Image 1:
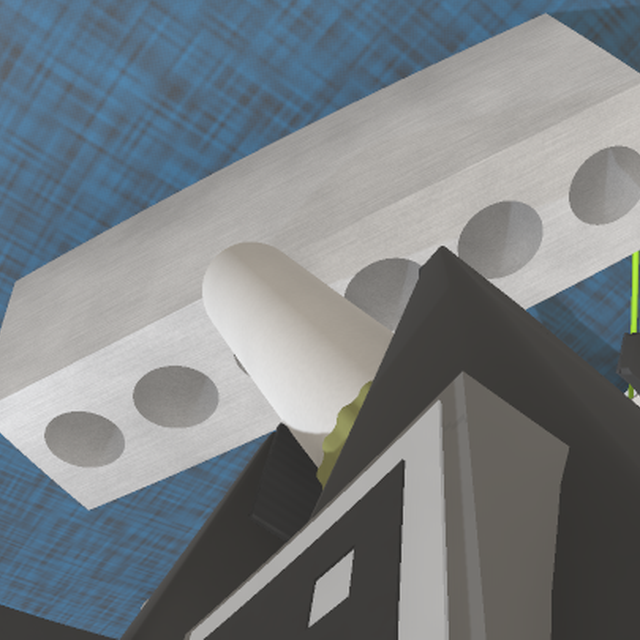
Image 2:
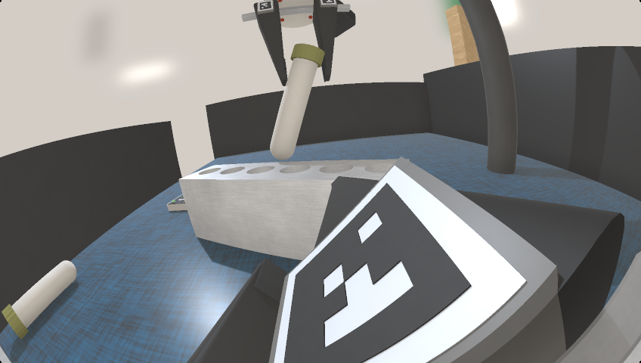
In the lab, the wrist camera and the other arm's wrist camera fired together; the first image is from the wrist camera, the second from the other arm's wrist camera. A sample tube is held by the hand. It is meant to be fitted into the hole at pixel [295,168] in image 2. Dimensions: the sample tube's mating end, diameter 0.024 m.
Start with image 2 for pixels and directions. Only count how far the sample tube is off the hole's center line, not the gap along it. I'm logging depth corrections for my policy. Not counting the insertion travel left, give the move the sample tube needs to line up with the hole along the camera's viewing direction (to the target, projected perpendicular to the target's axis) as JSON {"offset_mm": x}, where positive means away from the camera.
{"offset_mm": -40}

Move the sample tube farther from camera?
No

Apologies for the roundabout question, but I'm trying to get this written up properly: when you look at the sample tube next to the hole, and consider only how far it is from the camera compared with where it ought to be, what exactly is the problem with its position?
It's too far from the camera

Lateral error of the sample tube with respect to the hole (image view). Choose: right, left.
Left

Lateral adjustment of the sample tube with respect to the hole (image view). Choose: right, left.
Right

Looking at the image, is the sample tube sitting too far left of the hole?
Yes

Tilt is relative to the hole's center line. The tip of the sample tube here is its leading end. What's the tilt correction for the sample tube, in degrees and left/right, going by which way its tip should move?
22° right
